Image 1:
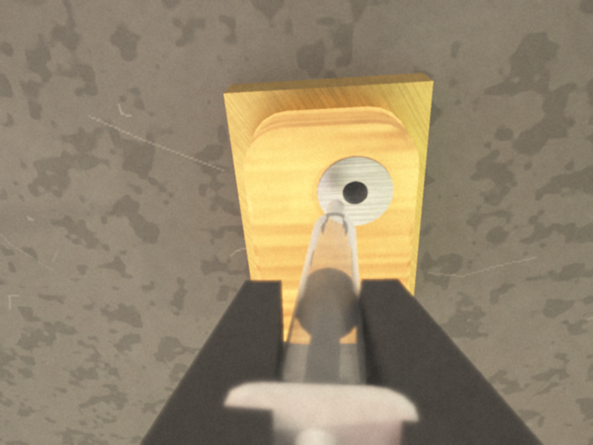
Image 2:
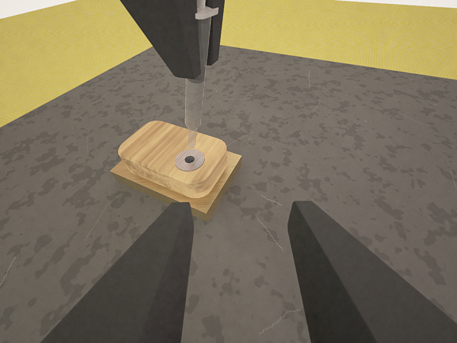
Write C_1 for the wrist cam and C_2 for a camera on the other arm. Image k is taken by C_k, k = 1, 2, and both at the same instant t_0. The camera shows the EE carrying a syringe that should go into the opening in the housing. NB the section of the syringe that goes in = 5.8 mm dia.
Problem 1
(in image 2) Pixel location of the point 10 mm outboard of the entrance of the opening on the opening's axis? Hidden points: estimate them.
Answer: (186, 148)
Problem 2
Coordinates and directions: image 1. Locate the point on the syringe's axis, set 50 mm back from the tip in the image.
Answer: (327, 308)
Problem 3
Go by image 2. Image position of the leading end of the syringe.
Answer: (191, 145)
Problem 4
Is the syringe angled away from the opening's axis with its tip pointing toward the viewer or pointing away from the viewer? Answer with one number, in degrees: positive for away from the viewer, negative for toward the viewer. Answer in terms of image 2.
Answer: 5.4
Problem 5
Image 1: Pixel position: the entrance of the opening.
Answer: (355, 192)
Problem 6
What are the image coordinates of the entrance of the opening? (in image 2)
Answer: (189, 159)
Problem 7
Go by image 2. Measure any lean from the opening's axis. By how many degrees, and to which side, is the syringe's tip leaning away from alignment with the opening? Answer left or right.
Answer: 11.2 degrees, left
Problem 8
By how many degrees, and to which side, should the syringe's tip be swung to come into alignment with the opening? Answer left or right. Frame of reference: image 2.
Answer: 11.2 degrees, right
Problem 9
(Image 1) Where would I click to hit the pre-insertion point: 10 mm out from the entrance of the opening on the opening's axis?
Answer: (358, 210)
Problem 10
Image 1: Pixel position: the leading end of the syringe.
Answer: (336, 208)
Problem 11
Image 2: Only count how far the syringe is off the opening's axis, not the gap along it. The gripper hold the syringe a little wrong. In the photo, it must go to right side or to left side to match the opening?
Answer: Left side
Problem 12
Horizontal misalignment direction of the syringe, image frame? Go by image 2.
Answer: right
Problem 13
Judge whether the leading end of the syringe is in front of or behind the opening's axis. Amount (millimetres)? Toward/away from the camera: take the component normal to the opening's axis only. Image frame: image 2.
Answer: Behind, 4.2 mm
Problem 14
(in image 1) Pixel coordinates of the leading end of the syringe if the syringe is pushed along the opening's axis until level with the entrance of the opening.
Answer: (335, 195)
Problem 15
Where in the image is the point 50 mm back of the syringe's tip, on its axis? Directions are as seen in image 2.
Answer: (196, 69)
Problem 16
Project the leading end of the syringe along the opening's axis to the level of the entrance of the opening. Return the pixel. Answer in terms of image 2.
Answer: (193, 154)
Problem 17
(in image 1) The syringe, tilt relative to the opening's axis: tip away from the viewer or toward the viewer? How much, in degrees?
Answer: Away, 12.2°
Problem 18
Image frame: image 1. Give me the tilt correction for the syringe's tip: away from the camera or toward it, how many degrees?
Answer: Toward the camera, 12.2°
